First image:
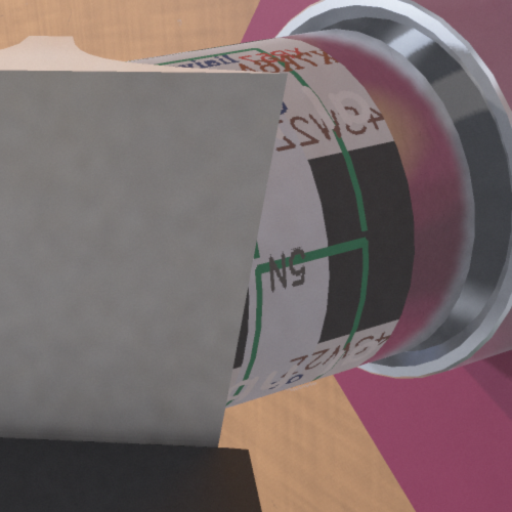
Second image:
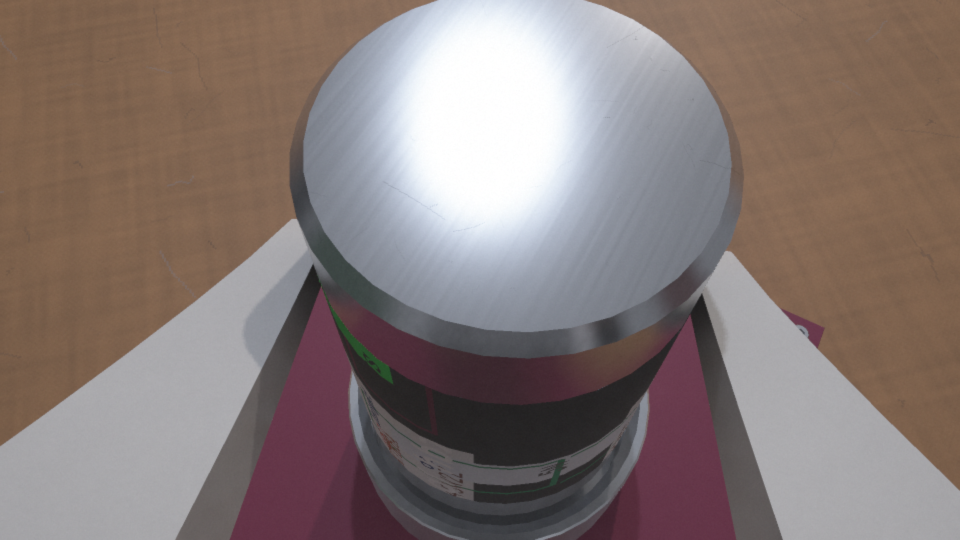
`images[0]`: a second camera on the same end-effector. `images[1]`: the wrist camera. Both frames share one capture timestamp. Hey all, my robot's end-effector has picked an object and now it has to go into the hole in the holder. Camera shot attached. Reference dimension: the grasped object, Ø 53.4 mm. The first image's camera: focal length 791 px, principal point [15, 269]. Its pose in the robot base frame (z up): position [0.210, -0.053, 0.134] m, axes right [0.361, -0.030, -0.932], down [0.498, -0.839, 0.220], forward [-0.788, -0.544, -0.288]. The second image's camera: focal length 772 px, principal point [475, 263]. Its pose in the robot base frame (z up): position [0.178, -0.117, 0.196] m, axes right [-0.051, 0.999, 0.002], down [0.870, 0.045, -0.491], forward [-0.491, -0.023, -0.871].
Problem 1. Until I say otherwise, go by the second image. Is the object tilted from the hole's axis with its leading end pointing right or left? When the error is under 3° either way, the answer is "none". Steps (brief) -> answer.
Leading end at [497, 385]
50 mm back along its center line: [506, 268]
If it were straight, that would be at [506, 268]
The difference has a component of 0.1 px right
At about 6.61 px/mm, that's 0.1 / 6.61 = 0.0 mm
Its back end leans asin(0.0 / 50) = 0° that way
Answer: none
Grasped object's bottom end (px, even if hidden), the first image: [343, 195]
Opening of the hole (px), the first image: [351, 192]
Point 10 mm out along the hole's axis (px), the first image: [300, 204]
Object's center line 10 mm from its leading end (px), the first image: [292, 207]
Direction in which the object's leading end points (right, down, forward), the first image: [0.93, -0.22, 0.29]
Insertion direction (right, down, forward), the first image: [0.93, -0.22, 0.29]
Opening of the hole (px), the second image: [498, 387]
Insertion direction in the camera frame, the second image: [0.00, 0.49, 0.87]
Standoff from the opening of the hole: 1.5 mm
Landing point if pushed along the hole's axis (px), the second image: [497, 387]
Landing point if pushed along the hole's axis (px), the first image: [350, 194]
